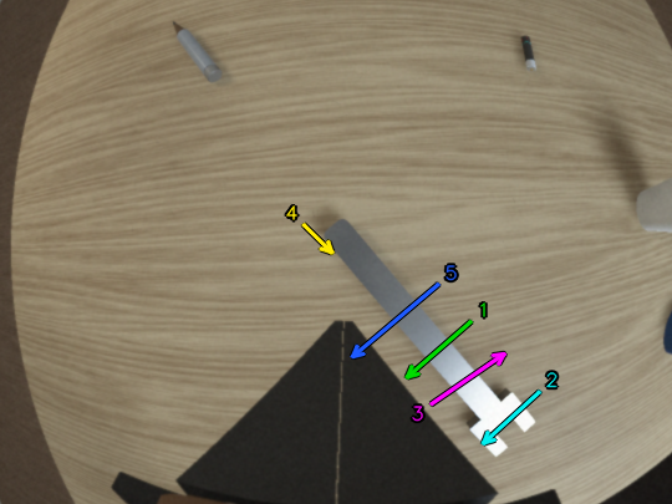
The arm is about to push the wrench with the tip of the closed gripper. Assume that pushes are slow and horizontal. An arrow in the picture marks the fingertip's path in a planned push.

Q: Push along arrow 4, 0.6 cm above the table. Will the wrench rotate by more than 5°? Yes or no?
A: No
